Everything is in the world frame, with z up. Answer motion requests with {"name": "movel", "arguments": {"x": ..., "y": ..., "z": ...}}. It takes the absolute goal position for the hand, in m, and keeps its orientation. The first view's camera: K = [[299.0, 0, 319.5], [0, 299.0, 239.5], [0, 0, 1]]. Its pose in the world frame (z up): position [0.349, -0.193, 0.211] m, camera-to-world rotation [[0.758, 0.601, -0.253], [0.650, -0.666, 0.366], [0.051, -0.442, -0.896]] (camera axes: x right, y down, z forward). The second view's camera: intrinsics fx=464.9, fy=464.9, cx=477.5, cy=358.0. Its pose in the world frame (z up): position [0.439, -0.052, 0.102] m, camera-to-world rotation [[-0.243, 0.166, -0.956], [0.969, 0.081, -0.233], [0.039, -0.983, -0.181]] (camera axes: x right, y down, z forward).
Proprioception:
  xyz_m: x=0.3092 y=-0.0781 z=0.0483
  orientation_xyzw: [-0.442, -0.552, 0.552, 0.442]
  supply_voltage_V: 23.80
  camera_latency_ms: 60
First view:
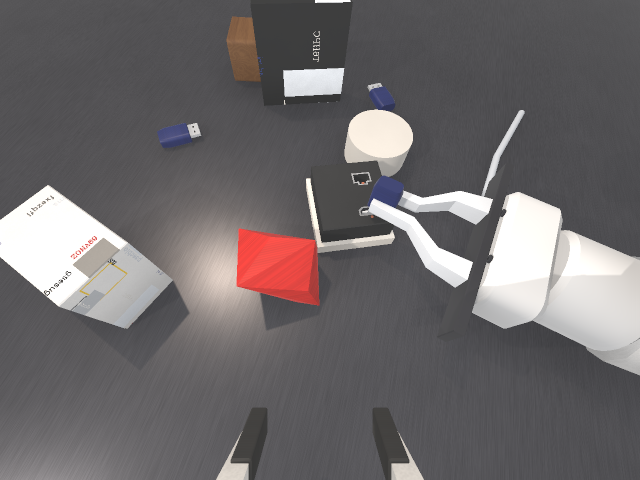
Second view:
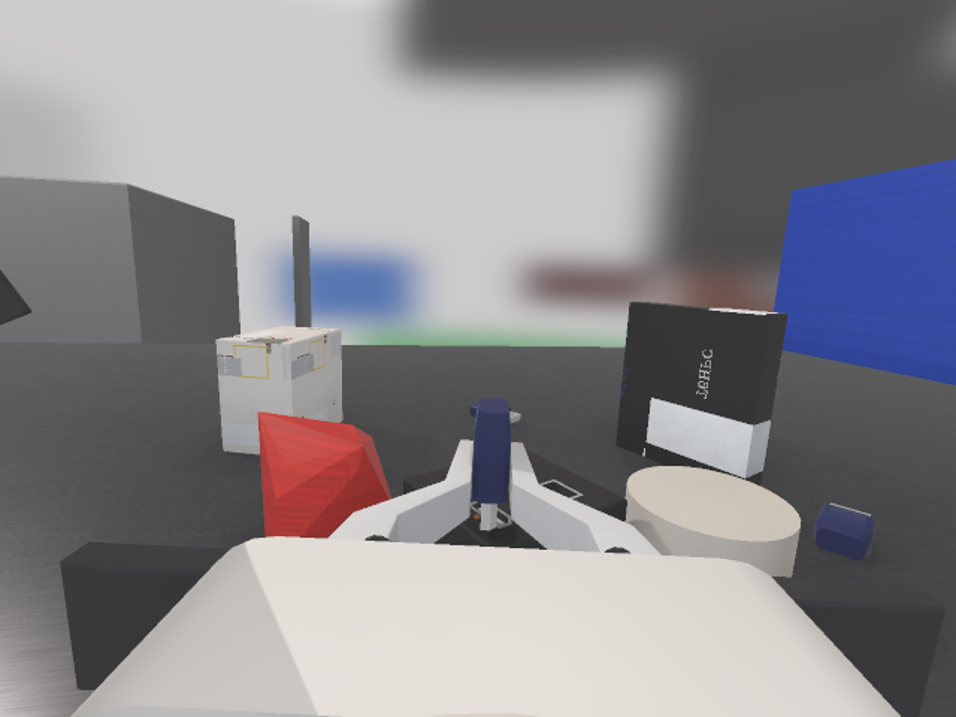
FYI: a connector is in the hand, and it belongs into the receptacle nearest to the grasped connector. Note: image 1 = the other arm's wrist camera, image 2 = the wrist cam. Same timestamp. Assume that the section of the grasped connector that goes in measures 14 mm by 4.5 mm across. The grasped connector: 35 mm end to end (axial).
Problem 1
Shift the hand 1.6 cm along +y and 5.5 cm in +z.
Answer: {"name": "movel", "arguments": {"x": 0.3092, "y": -0.0621, "z": 0.1033}}
